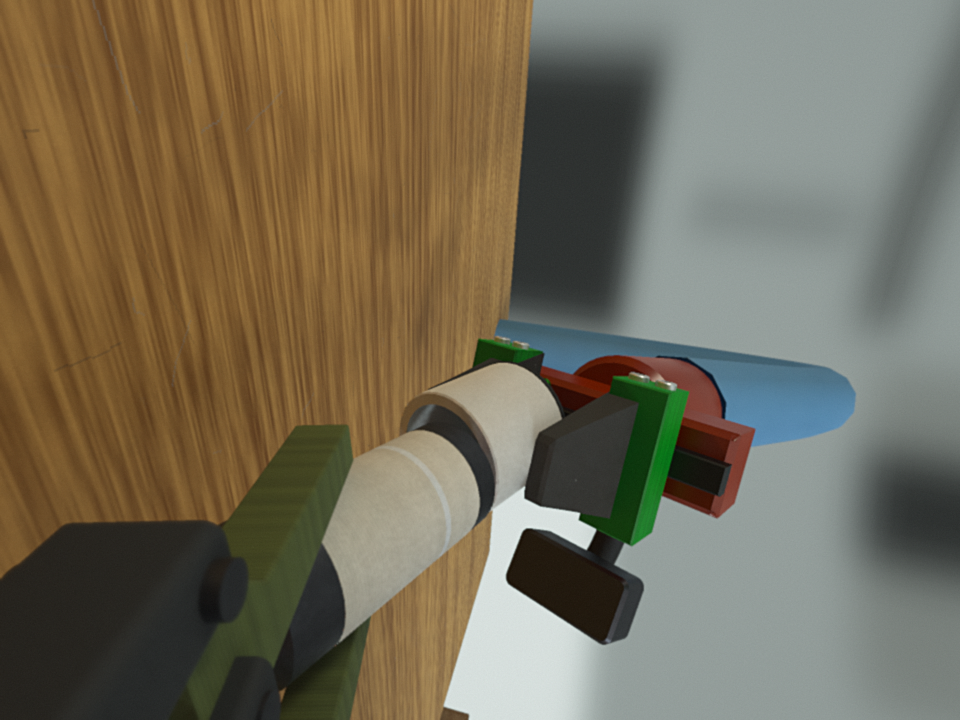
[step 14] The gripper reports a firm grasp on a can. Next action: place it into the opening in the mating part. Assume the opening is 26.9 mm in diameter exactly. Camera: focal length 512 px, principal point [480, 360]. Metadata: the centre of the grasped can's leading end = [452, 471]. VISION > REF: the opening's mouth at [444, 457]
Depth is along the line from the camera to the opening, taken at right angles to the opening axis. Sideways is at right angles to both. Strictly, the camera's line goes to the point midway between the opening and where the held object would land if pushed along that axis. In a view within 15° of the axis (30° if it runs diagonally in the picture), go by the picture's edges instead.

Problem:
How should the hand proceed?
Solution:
Swing the can's tail end 8° farther from the camera, pivoting on its leading end. Move the can 3.8 mm up in the image and 4.4 mm farther from the camera. Then guide it straight in.
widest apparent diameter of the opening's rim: 113 px
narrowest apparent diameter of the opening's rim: 70 px
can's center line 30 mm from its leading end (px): [355, 534]
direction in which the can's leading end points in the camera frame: [0.54, -0.20, 0.81]
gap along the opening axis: 3.1 mm
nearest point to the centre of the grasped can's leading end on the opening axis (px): [434, 462]
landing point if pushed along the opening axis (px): [462, 466]
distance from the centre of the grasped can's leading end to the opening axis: 5.8 mm
